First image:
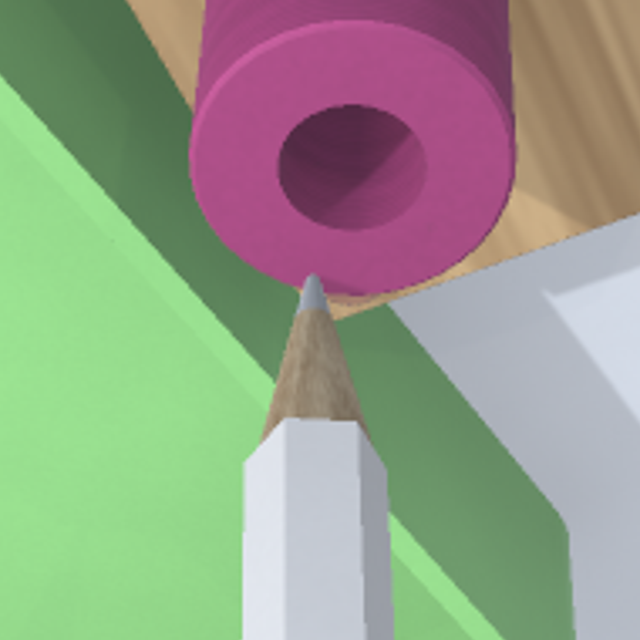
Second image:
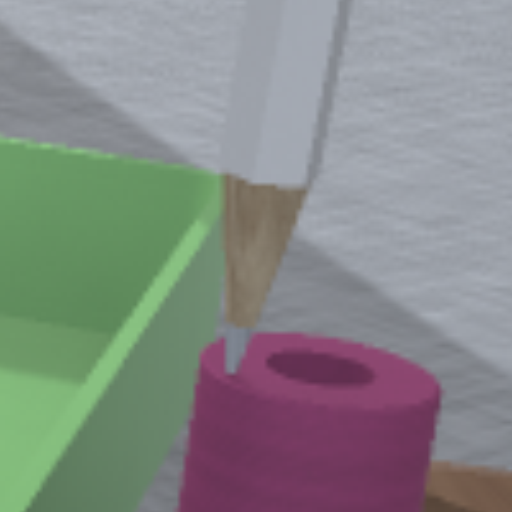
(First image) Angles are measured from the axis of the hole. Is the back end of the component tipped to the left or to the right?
right
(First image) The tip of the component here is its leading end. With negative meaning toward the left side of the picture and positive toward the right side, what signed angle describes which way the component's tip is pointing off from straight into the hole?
-2.2°
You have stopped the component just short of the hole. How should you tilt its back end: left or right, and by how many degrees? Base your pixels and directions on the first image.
Left, 2.2°
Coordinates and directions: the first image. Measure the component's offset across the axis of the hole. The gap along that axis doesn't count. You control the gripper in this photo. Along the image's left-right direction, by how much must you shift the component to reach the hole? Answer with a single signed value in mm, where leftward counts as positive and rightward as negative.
-2.4 mm
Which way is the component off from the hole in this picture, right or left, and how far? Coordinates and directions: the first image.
Left, 2.4 mm
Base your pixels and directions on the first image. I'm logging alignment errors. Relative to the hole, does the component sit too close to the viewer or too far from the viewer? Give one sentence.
It sits too far from the viewer.
